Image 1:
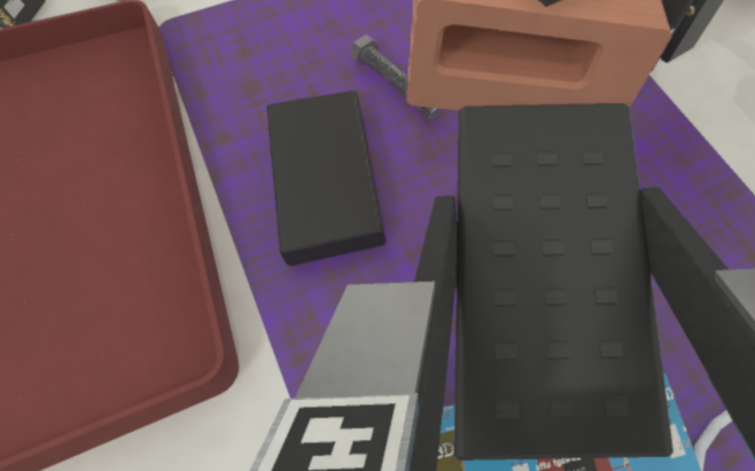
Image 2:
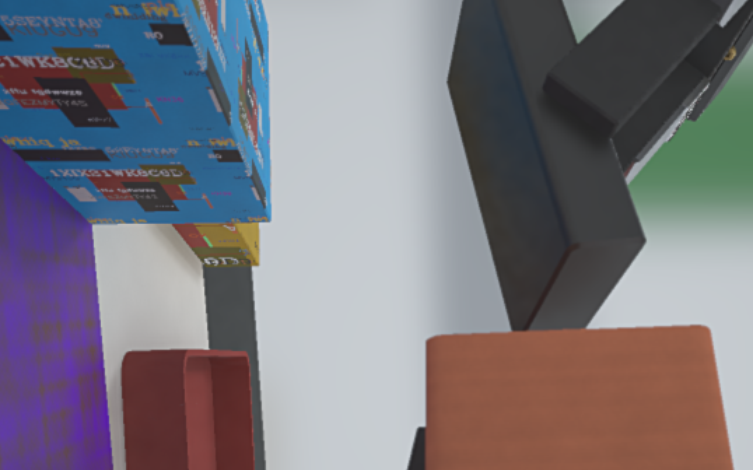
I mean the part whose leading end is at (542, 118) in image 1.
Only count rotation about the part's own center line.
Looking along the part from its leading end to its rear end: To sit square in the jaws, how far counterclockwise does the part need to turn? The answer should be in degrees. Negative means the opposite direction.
0
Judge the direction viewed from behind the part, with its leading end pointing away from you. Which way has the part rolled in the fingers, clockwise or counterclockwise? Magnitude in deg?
0°
